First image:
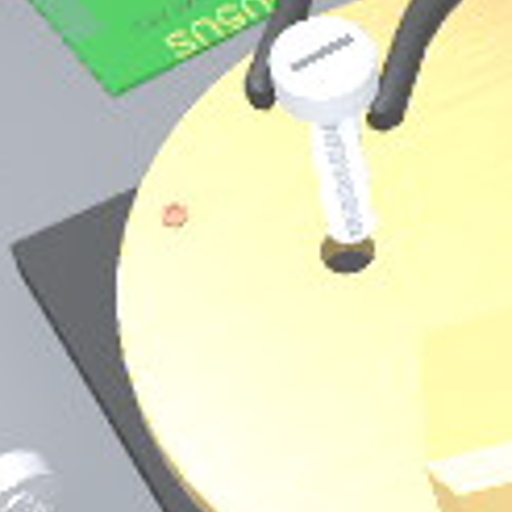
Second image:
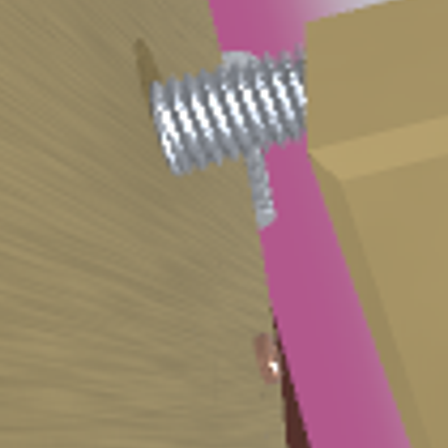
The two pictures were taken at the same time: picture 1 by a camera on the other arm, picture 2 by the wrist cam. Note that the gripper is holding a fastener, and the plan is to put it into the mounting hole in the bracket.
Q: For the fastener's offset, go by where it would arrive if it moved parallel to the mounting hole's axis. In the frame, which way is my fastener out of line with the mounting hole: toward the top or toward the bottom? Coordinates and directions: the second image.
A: bottom

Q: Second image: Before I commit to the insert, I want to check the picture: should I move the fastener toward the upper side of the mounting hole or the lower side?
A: Move it toward the upper side in the picture.

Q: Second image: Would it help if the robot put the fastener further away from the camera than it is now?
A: Yes

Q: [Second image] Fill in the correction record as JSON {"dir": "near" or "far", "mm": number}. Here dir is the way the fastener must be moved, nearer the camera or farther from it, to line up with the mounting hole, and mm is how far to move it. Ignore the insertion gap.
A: {"dir": "far", "mm": 4}

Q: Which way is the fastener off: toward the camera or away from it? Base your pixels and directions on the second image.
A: Toward the camera, 4 mm.
